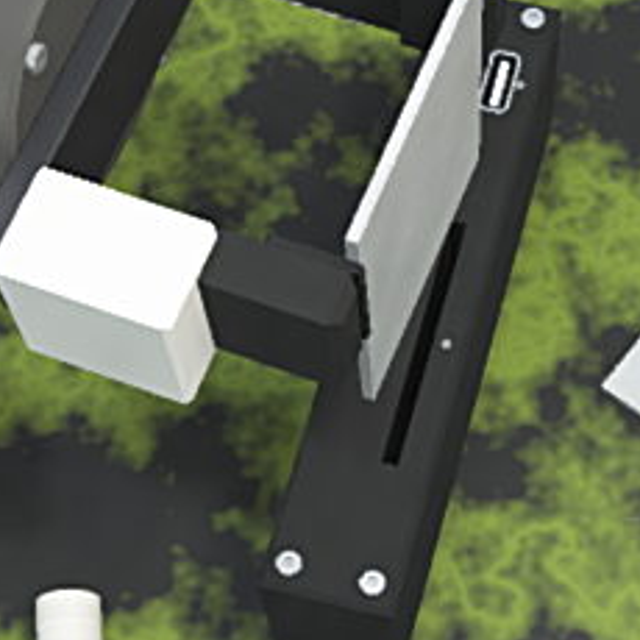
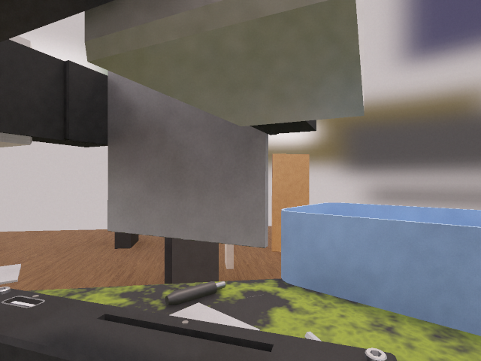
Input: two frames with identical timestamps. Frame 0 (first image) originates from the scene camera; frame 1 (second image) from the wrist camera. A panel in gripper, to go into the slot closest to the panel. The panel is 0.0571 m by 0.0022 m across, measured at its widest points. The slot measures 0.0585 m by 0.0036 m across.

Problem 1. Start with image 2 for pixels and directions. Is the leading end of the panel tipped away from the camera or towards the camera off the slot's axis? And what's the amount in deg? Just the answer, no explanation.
0 degrees

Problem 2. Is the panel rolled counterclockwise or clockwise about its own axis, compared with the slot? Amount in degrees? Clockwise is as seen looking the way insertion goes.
7 degrees clockwise

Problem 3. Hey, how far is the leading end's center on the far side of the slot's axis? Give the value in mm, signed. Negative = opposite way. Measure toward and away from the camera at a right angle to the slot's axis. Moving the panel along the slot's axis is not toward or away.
0

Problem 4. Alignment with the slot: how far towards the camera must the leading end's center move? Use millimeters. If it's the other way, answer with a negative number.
0

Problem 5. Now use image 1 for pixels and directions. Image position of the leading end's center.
(422, 274)

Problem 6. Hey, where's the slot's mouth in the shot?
(425, 340)

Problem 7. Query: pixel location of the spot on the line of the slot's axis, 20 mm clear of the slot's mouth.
(423, 294)

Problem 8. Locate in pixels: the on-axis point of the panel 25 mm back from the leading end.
(419, 207)

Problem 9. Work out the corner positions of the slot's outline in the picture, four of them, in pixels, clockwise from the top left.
(451, 220), (467, 223), (398, 466), (381, 462)

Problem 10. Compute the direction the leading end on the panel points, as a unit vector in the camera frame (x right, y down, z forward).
[0.03, 0.33, 0.94]

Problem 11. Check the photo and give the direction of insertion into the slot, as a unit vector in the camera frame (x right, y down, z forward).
[0.03, 0.33, 0.94]

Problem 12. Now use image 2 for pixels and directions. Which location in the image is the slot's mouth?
(177, 330)

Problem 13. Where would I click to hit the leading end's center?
(177, 237)

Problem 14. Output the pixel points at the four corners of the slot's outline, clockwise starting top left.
(96, 318), (105, 313), (273, 344), (271, 352)

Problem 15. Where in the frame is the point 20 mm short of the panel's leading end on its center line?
(177, 172)

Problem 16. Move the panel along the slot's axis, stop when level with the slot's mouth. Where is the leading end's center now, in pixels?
(177, 330)

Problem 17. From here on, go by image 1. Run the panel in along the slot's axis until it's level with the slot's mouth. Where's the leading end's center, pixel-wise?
(424, 340)
